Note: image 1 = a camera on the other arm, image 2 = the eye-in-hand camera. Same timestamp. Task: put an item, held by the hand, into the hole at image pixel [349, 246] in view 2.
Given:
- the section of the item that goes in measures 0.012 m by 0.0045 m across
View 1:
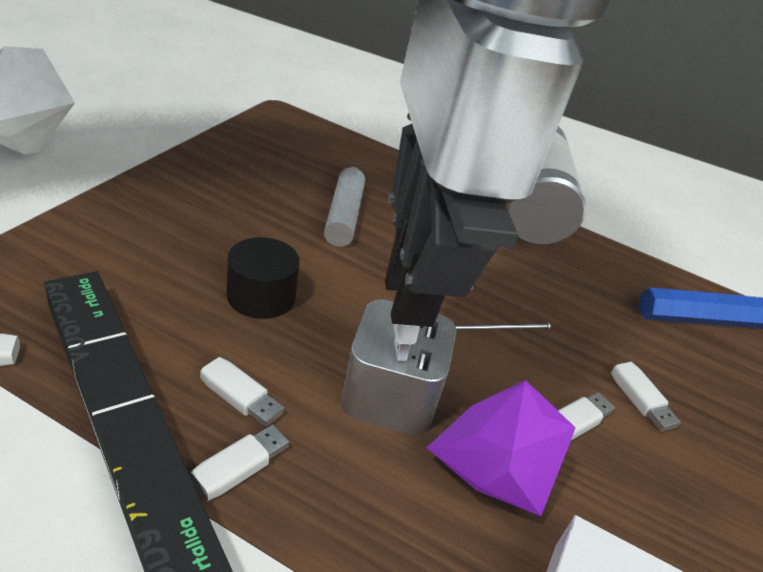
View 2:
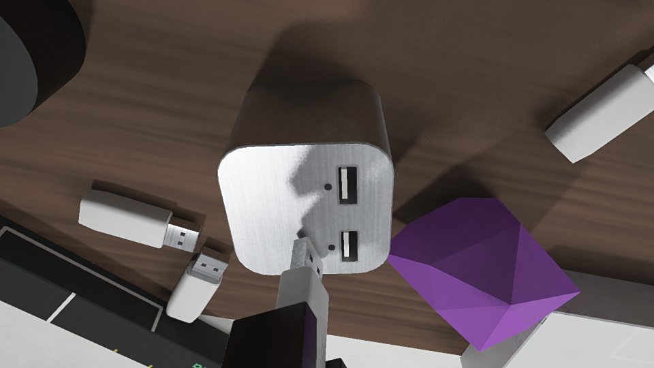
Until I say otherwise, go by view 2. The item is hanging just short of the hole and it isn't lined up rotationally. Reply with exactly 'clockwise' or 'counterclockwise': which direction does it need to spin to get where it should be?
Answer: clockwise
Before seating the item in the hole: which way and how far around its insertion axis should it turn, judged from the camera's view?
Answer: clockwise 18°
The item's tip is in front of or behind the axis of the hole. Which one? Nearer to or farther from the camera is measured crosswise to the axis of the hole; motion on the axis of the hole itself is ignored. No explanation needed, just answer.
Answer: behind
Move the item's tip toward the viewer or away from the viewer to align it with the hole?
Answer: toward
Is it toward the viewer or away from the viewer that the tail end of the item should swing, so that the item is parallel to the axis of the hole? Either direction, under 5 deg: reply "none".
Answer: none
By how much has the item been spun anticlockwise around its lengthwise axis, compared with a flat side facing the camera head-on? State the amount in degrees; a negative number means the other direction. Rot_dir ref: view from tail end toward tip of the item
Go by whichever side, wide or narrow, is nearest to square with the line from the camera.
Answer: +27
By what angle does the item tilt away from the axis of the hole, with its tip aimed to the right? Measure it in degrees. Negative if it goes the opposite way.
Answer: +2
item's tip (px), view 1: (400, 351)
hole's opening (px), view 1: (424, 360)
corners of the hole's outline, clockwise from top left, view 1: (421, 350), (431, 353), (427, 371), (417, 368)
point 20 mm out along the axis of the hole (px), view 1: (433, 329)
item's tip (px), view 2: (308, 251)
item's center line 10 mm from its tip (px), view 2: (306, 278)
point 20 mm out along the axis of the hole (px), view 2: (351, 302)
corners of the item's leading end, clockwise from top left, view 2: (293, 239), (308, 235), (323, 263), (309, 266)
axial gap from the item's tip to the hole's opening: 1.6 mm
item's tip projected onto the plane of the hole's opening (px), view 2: (309, 247)
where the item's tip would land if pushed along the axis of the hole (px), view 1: (399, 353)
